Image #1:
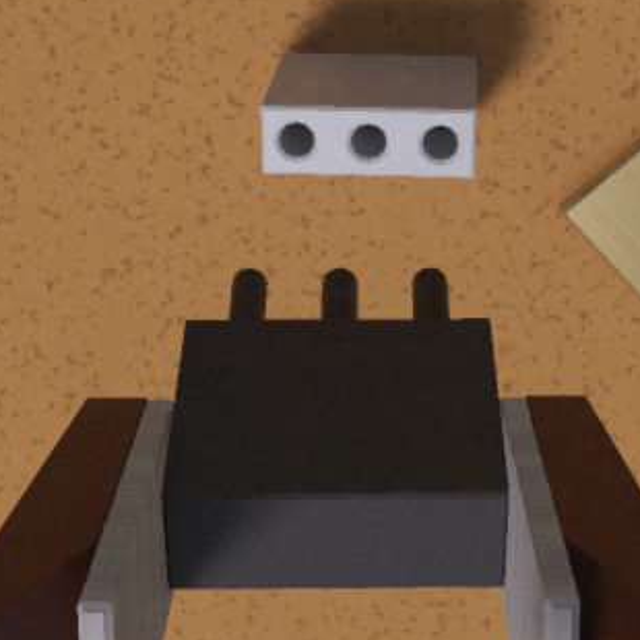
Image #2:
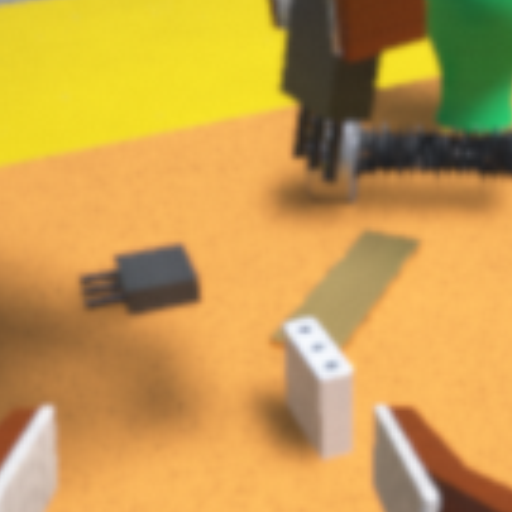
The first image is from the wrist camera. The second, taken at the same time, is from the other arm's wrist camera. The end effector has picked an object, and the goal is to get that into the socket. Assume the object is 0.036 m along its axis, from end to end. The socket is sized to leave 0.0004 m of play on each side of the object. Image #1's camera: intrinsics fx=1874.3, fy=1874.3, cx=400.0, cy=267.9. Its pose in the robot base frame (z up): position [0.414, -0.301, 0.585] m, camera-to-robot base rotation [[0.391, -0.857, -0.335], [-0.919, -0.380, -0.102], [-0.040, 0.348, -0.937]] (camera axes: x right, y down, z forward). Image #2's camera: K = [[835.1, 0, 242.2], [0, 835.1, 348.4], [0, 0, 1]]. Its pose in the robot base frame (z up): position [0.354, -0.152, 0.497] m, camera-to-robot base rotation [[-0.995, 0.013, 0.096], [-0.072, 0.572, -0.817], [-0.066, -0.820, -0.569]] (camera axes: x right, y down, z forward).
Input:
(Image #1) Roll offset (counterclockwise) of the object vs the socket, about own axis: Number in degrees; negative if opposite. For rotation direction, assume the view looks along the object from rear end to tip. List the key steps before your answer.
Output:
Across its tip, its midline runs from (233, 283) to (445, 282)
Matched to the socket, that would run from (233, 283) to (445, 282)
So it's rolled about 0°
=> 0
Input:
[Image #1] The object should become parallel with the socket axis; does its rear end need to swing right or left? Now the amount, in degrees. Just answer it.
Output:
left, 6 degrees
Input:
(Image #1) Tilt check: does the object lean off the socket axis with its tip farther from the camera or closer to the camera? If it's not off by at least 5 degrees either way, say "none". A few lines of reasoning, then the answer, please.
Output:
If it were straight, the object would be seen about 21° from end-on
It's seen about 32° from end-on
Its rear end leans 32 - 21 = 11° farther from the camera, so its tip points closer to the camera
=> closer
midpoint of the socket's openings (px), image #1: (368, 142)
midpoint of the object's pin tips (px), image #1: (339, 282)
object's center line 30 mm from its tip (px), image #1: (336, 494)
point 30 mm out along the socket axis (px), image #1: (350, 231)
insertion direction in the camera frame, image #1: [0.04, -0.35, 0.94]
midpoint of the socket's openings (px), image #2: (316, 345)
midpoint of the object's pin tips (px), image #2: (313, 168)
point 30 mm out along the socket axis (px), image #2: (314, 230)
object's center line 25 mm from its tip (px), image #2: (331, 39)
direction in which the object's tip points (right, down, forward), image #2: [-0.10, 0.88, 0.46]
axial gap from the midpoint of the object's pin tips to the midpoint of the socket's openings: 43.9 mm
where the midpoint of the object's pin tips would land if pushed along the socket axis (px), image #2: (316, 346)
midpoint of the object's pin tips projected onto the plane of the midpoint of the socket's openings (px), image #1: (367, 142)
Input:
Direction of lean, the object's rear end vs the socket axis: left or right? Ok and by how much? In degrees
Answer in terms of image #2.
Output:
right, 9 degrees
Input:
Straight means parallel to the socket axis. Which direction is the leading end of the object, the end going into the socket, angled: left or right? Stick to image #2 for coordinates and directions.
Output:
left
